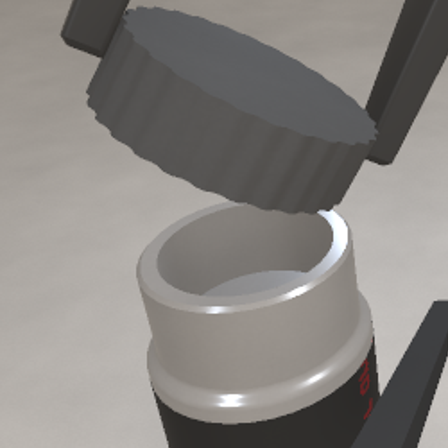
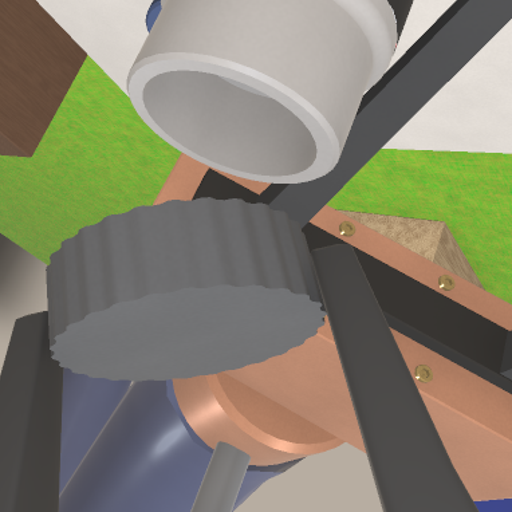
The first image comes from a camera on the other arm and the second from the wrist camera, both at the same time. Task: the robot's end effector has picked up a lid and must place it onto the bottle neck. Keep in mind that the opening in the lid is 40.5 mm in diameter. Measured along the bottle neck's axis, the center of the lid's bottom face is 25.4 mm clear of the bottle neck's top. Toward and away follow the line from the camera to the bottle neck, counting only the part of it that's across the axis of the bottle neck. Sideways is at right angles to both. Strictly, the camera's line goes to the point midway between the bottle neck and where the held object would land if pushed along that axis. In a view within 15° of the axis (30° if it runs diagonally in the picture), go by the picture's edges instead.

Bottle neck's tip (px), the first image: [248, 245]
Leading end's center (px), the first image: [225, 142]
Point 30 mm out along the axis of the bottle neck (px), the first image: [222, 105]
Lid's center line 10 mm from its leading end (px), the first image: [250, 93]
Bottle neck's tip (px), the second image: [226, 127]
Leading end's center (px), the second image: [174, 264]
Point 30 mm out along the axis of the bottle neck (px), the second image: [158, 277]
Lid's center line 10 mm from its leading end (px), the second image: [183, 318]
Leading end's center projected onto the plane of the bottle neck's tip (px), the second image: [228, 142]
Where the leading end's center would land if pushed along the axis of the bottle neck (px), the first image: [247, 260]
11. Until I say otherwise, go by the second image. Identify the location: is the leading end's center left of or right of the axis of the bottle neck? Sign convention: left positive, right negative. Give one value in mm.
-1.6
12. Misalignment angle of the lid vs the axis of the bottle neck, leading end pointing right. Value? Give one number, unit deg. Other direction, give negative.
-30
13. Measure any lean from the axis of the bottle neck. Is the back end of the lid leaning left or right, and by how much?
Right, 30°
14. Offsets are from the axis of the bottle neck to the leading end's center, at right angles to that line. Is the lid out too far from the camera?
Yes
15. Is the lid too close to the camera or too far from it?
Too far
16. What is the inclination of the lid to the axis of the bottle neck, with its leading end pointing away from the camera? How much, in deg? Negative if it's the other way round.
14
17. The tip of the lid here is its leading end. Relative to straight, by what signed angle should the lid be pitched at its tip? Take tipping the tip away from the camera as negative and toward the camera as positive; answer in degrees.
+14°
